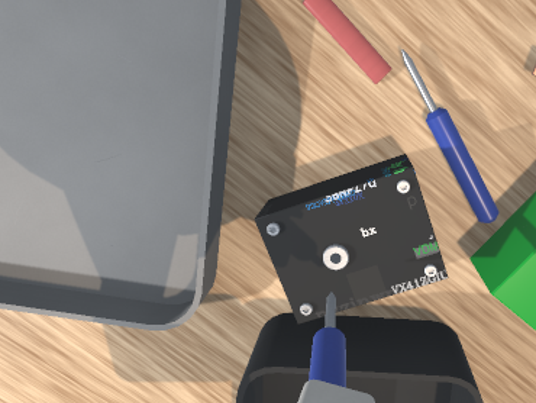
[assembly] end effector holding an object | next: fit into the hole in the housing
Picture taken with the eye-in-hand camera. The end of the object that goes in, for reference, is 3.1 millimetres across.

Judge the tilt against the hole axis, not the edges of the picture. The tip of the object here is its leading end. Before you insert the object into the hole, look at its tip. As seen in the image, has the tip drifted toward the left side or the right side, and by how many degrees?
The left side, 2 degrees

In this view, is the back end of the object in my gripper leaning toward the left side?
No

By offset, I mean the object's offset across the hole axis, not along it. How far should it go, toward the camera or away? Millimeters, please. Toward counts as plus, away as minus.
+7.0 mm

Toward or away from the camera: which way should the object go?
Toward the camera
